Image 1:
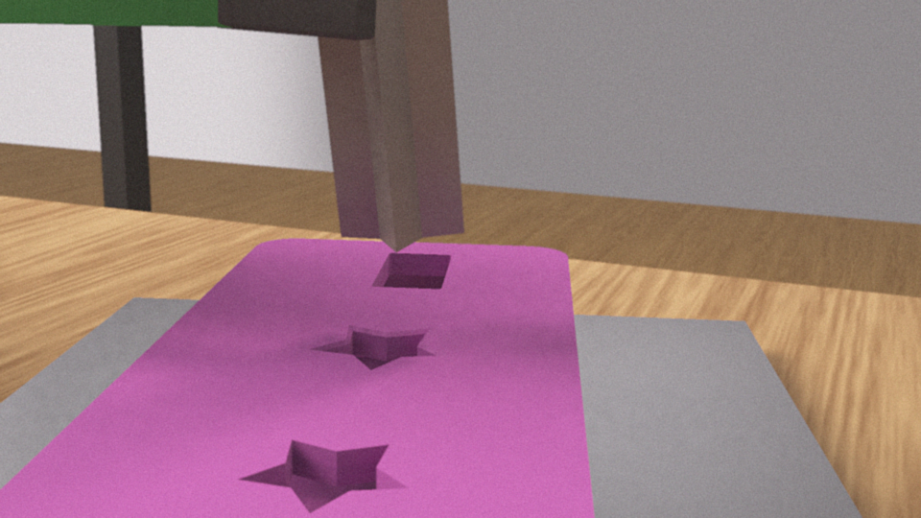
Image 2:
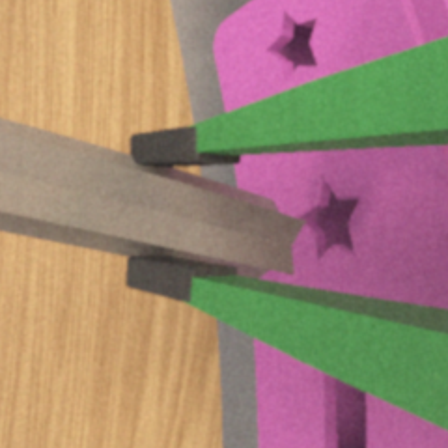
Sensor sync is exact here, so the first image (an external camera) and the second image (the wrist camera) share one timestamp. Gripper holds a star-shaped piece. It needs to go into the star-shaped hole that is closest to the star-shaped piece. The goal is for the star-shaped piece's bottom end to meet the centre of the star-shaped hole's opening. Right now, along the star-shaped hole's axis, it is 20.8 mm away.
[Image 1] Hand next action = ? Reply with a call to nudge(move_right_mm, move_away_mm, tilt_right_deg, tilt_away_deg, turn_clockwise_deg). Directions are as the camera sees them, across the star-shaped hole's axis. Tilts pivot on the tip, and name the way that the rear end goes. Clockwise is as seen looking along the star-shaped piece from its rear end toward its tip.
nudge(-4.1, -4.8, 5, 8, -1)

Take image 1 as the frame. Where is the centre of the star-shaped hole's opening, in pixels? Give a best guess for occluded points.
[381, 345]

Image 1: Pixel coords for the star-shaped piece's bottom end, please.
[404, 227]

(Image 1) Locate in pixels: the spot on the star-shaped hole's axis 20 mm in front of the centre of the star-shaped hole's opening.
[382, 238]

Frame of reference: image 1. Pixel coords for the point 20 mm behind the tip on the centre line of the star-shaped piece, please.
[394, 121]

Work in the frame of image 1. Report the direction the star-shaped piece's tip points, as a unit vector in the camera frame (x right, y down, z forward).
[0.07, 0.92, 0.39]

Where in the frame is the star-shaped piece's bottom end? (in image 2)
[273, 242]

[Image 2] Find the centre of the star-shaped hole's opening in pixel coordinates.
[328, 221]

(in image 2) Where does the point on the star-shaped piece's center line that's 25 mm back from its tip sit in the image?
[207, 225]

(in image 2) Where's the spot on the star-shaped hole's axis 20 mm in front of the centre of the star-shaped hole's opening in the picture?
[282, 220]

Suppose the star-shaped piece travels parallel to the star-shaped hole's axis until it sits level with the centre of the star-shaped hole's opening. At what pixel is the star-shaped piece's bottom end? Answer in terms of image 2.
[322, 242]

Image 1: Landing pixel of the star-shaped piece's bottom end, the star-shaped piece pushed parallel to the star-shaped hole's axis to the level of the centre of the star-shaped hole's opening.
[404, 336]
